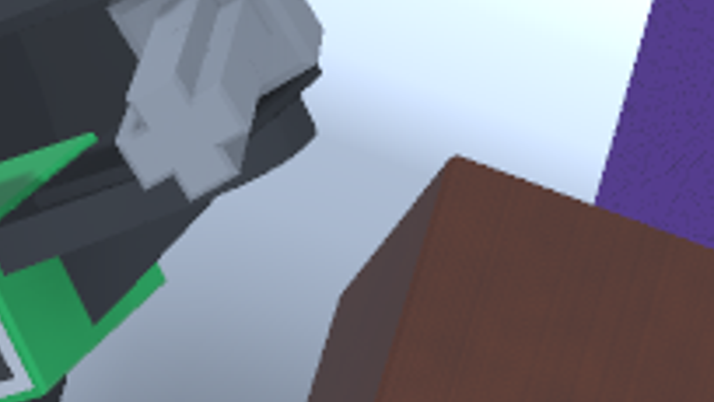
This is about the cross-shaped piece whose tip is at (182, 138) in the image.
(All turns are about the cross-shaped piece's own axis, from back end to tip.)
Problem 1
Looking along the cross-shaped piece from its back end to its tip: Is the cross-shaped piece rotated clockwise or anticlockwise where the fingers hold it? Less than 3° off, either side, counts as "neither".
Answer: clockwise
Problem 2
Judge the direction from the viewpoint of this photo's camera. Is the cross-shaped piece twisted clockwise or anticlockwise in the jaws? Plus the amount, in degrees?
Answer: anticlockwise, 6°
